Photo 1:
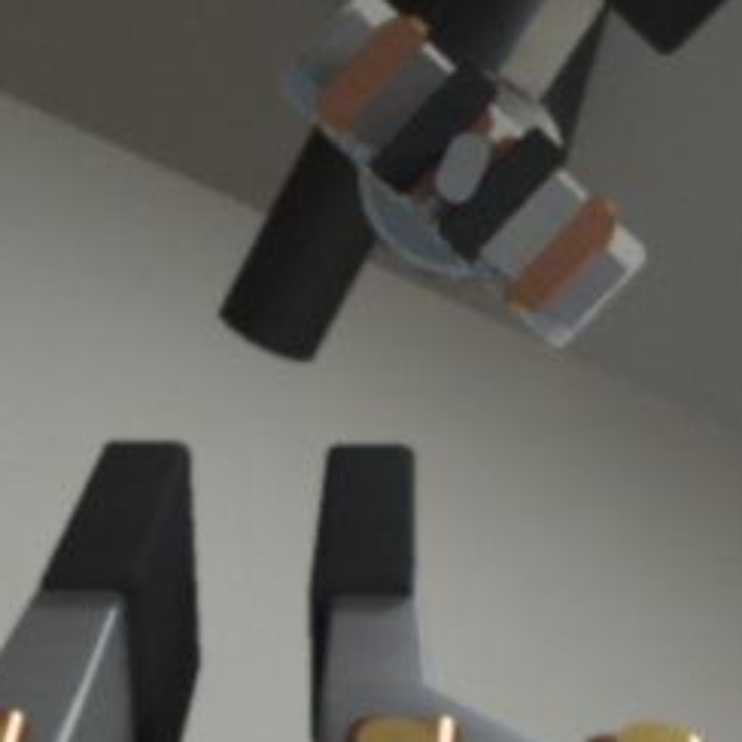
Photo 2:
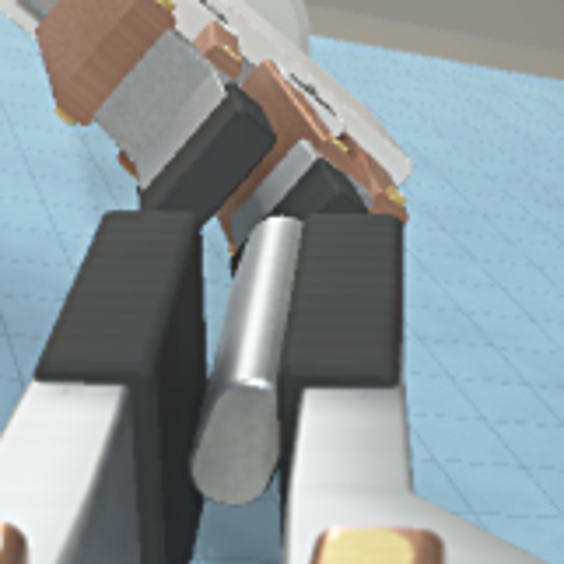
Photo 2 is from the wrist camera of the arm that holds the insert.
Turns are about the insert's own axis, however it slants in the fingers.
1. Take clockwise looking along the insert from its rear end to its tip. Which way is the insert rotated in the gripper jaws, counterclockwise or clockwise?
Clockwise
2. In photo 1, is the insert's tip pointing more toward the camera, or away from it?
Toward
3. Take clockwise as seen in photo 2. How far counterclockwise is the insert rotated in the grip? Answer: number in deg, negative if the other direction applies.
-20
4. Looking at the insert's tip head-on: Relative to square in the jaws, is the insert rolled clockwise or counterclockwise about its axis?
Counterclockwise
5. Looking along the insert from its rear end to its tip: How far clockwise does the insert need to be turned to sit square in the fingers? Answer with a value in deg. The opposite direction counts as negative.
-20
